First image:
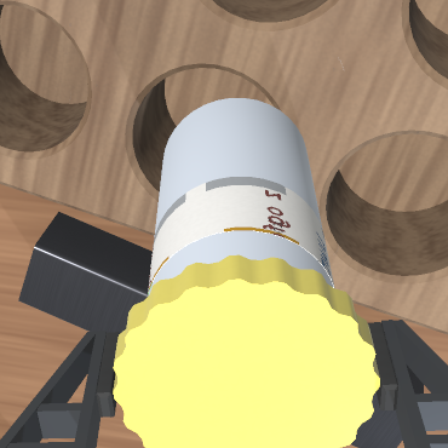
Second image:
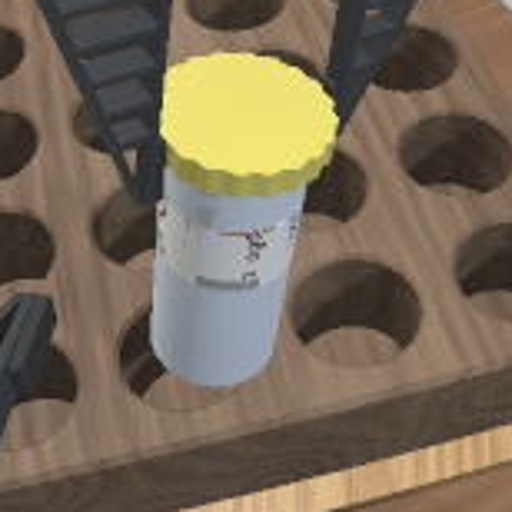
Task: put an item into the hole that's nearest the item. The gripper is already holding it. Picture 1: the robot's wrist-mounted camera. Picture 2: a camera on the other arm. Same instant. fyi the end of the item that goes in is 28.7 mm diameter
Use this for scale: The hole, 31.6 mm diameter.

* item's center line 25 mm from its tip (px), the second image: (221, 267)
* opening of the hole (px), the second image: (184, 349)
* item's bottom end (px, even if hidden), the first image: (234, 163)
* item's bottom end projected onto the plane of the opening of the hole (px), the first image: (236, 158)
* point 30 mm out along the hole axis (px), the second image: (168, 271)
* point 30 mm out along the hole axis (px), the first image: (173, 213)
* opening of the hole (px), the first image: (205, 146)
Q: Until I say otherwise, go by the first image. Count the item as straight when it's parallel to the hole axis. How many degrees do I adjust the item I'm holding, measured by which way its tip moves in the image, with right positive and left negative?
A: 10°
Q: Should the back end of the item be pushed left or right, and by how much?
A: Left, 10°
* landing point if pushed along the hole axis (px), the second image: (213, 344)
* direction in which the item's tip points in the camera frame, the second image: [-0.11, 0.68, 0.73]
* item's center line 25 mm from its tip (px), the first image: (237, 226)
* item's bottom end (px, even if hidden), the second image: (212, 338)
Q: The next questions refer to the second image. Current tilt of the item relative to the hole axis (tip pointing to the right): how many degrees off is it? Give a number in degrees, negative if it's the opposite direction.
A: -10
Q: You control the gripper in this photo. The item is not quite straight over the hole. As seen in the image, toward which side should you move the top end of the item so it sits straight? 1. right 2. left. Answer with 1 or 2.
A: 2
